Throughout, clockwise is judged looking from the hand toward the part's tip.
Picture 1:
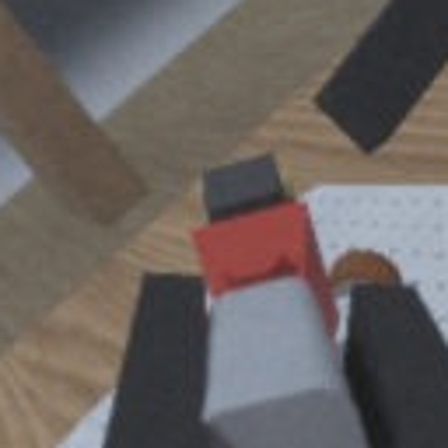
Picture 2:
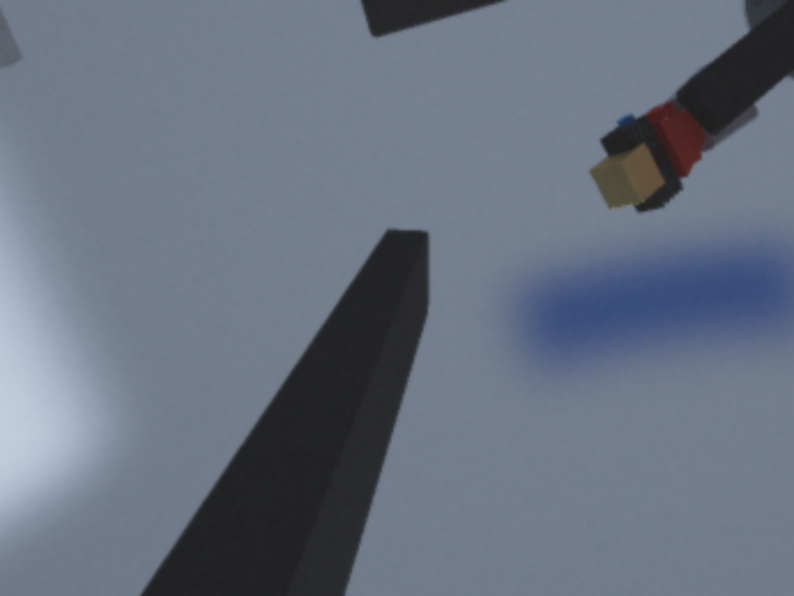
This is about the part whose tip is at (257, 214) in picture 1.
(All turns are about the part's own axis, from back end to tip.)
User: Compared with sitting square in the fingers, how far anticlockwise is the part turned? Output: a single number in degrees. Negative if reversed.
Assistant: 19
